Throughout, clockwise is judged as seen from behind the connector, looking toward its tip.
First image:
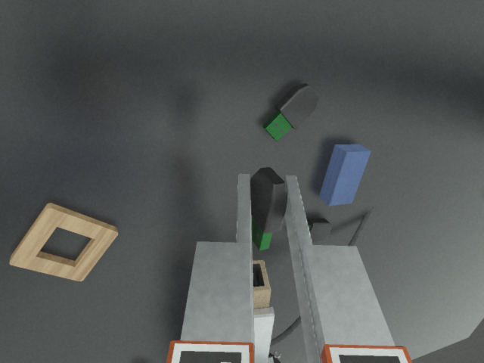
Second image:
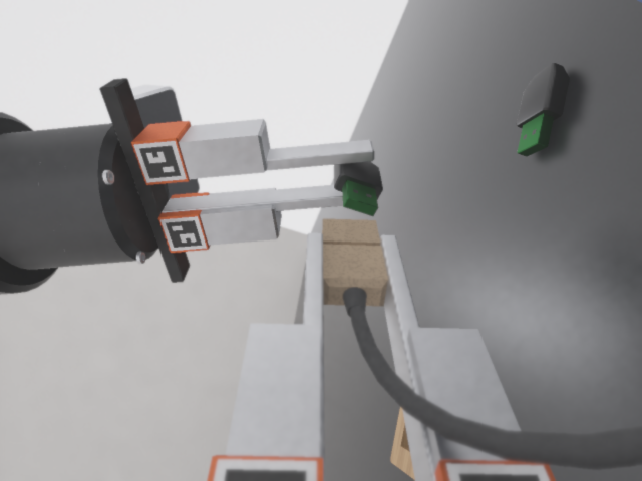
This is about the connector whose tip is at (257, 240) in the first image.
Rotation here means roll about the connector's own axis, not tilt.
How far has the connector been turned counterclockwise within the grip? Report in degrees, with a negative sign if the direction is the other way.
27

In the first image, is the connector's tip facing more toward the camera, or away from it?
away
